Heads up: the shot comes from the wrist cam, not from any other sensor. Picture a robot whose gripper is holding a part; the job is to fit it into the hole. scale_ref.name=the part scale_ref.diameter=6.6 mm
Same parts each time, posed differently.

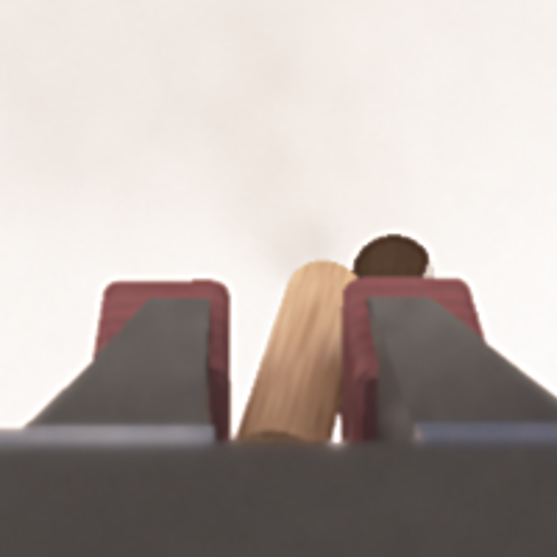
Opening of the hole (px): (392, 273)
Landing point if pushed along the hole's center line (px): (321, 280)
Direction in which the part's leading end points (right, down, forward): [0.15, -0.36, 0.92]

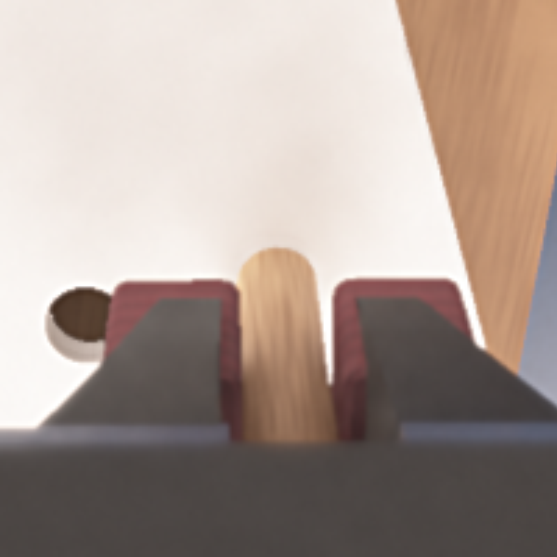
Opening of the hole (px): (86, 325)
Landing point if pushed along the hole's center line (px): (276, 283)
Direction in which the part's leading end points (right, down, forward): [0.00, -0.43, 0.90]

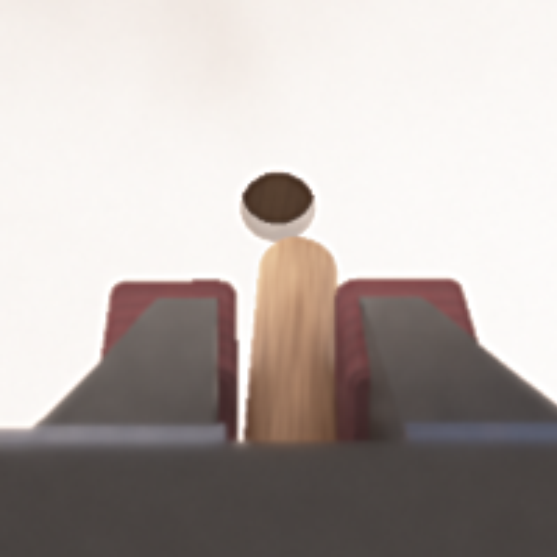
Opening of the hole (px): (277, 207)
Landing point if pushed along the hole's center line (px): (295, 189)
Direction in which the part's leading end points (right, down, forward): [0.06, -0.48, 0.88]

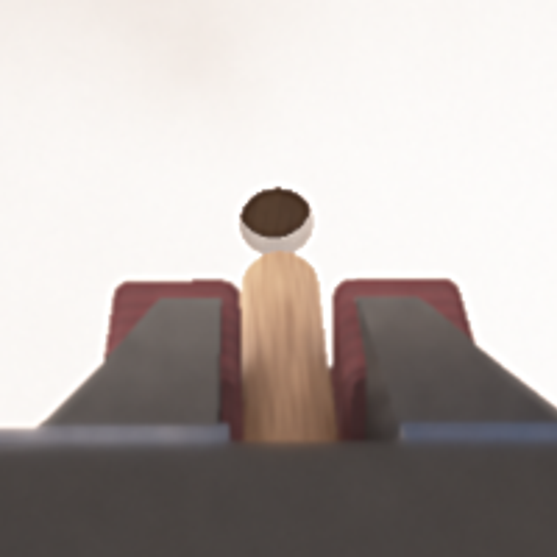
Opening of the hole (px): (276, 222)
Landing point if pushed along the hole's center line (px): (269, 199)
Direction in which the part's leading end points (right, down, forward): [0.01, -0.41, 0.91]

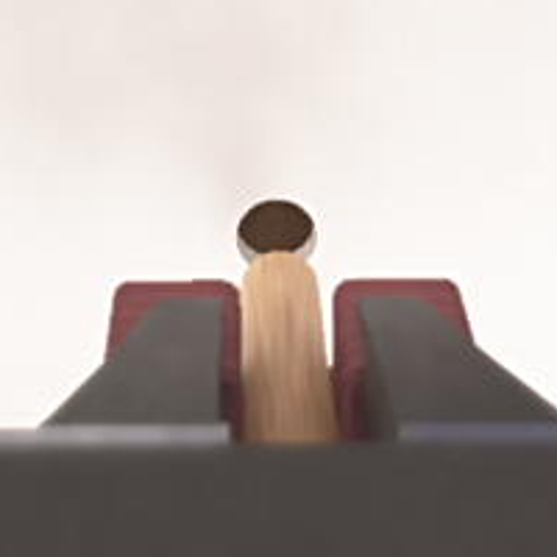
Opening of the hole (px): (276, 237)
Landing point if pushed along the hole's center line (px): (277, 255)
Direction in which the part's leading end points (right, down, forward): [0.00, -0.40, 0.91]

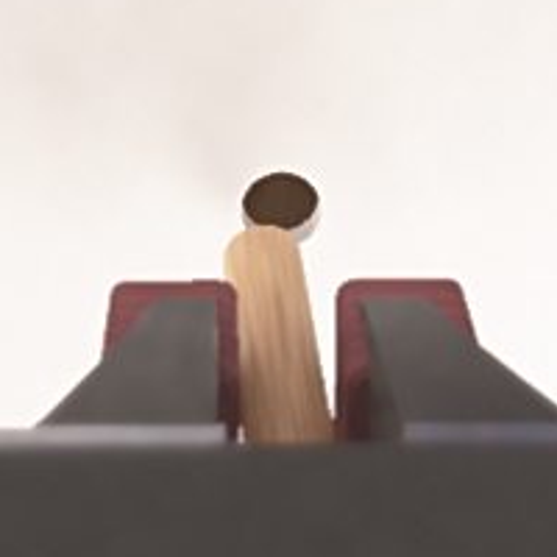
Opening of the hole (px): (281, 210)
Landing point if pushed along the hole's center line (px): (260, 224)
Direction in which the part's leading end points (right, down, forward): [-0.05, -0.53, 0.84]
